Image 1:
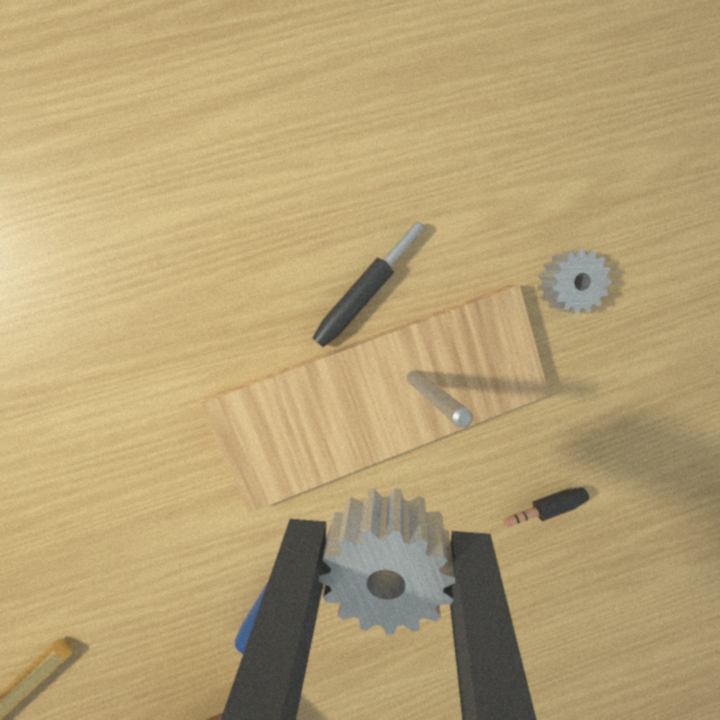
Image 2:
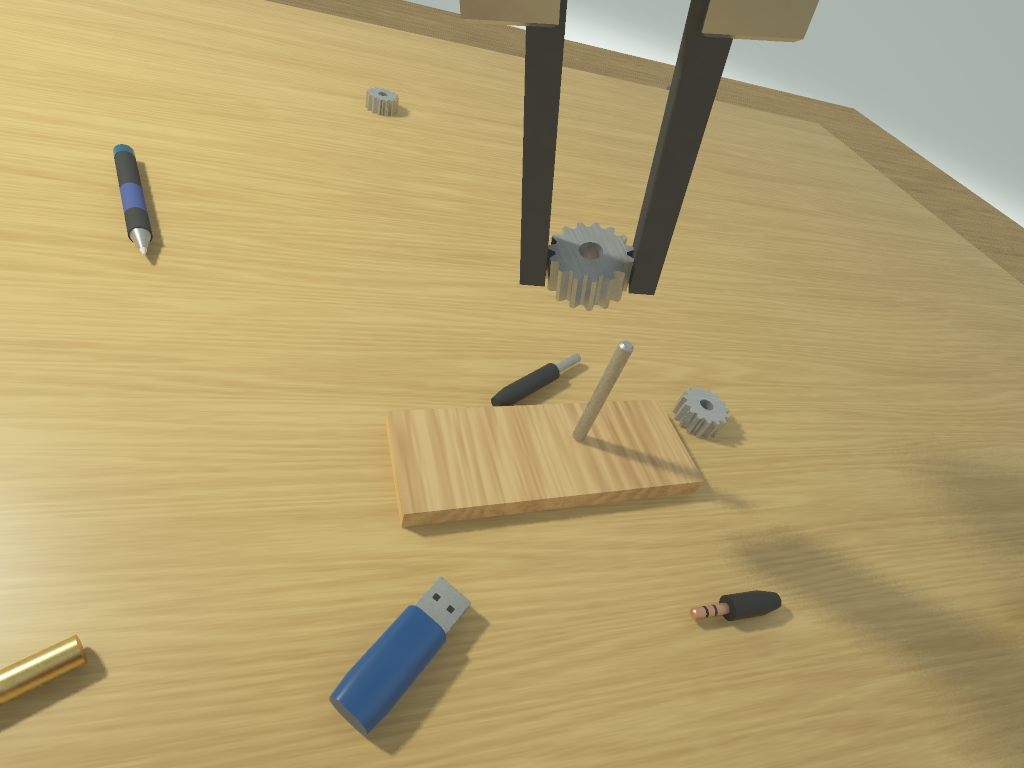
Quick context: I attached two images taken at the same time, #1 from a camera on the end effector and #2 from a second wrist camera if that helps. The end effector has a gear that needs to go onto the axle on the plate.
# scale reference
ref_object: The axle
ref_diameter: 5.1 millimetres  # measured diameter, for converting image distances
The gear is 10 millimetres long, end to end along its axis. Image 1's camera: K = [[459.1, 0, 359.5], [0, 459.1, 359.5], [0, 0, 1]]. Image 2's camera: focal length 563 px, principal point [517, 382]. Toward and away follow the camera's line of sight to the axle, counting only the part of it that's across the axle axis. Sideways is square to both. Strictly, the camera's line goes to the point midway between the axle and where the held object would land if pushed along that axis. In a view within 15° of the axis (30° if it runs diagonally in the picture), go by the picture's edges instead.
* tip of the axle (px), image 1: [464, 419]
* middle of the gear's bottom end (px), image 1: [388, 538]
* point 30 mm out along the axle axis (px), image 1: [524, 468]
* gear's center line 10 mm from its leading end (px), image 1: [386, 582]
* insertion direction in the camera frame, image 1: [-0.14, -0.17, 0.98]
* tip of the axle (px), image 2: [627, 344]
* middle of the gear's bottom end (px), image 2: [586, 280]
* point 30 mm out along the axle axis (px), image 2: [667, 268]
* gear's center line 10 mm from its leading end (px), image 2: [590, 251]
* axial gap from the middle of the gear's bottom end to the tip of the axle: 28 mm
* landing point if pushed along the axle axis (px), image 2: [555, 353]
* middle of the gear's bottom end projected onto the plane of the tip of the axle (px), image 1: [365, 475]
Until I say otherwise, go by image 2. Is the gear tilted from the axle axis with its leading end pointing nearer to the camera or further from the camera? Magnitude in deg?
15° further
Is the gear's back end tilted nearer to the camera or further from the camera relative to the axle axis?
nearer
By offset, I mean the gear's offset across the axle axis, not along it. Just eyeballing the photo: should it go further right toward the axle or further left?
It should go further right.
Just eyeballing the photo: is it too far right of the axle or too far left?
It's too far left.
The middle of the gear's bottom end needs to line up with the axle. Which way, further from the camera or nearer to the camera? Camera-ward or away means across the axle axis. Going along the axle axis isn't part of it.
further
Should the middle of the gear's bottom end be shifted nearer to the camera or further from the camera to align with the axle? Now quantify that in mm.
20 mm further
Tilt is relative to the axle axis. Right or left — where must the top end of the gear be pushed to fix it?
It must be pushed to the right.
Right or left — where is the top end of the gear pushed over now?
It is pushed over to the left.
